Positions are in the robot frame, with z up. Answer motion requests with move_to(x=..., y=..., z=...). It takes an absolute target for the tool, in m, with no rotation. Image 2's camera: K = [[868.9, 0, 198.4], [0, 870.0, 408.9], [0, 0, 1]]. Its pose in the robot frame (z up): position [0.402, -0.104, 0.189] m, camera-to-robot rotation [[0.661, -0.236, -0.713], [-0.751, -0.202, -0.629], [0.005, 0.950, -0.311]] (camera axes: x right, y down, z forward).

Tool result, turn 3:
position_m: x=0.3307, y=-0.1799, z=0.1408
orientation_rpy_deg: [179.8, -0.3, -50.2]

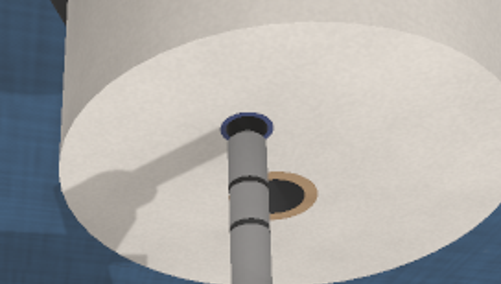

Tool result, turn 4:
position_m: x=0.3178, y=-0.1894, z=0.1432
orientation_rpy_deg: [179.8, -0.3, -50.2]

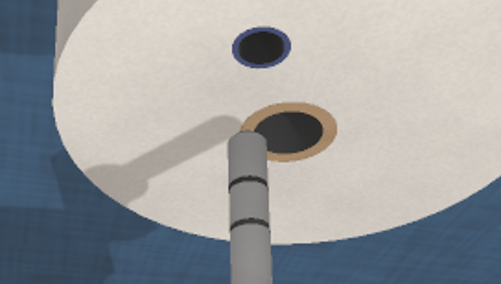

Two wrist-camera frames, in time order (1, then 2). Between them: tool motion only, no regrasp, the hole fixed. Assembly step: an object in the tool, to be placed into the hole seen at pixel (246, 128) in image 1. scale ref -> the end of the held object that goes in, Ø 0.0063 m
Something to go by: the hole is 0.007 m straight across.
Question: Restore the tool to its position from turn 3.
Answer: move_to(x=0.3307, y=-0.1799, z=0.1408)

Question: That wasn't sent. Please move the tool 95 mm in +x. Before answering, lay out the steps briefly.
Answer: Now at x=0.3178, y=-0.1894, z=0.1432
Move by x=0.0950, y=0.0000, z=0.0000
x: 0.3178 + 0.0950 = 0.4128
y: -0.1894 + 0.0000 = -0.1894
z: 0.1432 + 0.0000 = 0.1432
Answer: move_to(x=0.4128, y=-0.1894, z=0.1432)
